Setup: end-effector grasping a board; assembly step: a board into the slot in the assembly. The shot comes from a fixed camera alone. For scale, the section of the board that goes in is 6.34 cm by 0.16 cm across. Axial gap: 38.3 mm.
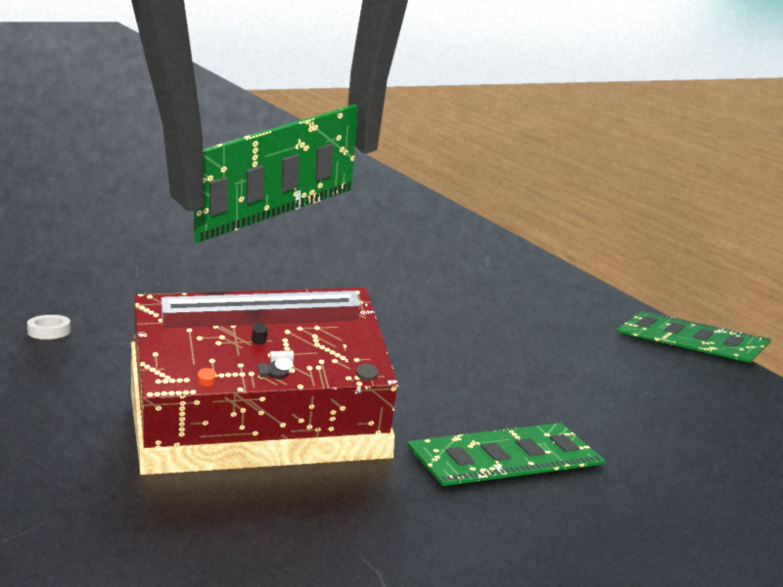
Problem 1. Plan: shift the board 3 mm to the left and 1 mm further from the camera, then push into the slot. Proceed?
Not yet. Tilt the board's tail end 2 deg to the right, pivoting on its leading end. Roll it 26 deg clockwise, as seen from its tail end. Then make that move, and push it straight in.
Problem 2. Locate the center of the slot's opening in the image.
(261, 301)
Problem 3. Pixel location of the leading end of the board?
(276, 215)
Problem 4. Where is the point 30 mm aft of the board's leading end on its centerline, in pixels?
(278, 138)
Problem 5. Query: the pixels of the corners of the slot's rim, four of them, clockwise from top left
(170, 302), (349, 295), (350, 301), (171, 307)
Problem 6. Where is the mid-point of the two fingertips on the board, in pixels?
(277, 171)
